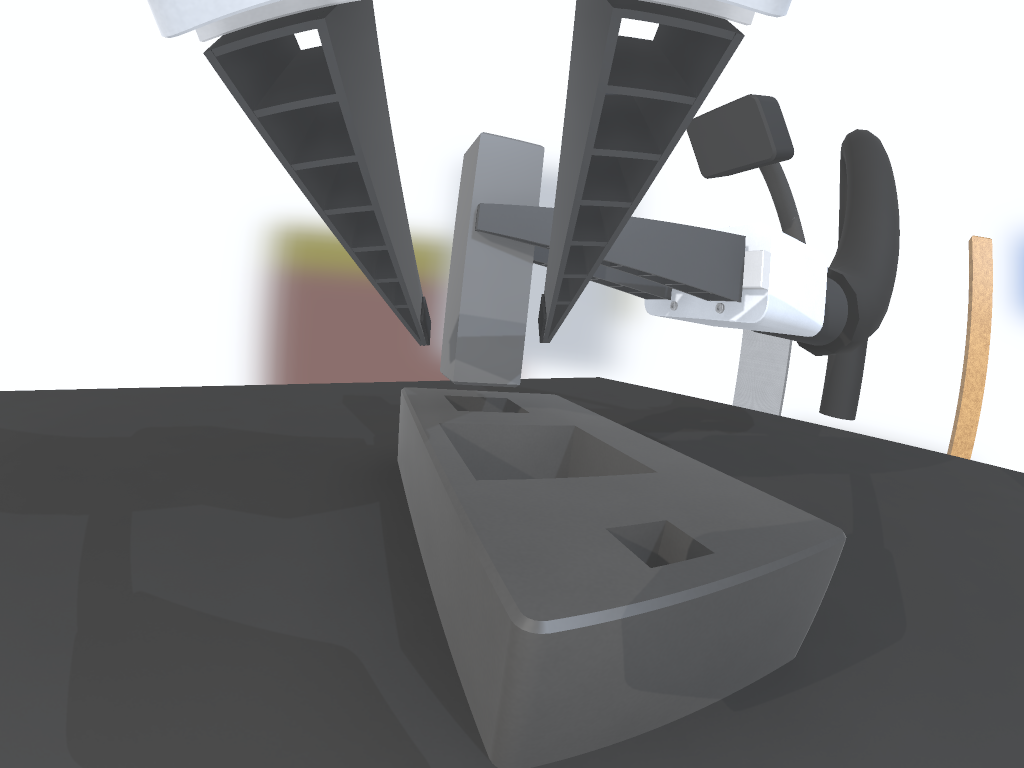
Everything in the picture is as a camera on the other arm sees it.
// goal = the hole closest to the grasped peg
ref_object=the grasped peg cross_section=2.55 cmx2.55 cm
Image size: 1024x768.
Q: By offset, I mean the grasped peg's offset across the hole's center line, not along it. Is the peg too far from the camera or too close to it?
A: Too close to the camera, by 4.2 mm.
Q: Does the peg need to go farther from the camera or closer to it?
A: Farther from the camera, by 4.2 mm.
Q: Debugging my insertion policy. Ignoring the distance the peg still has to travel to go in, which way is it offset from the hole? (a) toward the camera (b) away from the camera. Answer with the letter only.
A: a
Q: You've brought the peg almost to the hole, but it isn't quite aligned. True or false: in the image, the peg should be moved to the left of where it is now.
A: False
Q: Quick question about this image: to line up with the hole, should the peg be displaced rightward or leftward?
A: It should be displaced rightward.
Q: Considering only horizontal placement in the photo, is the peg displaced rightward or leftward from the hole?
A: It's displaced leftward.
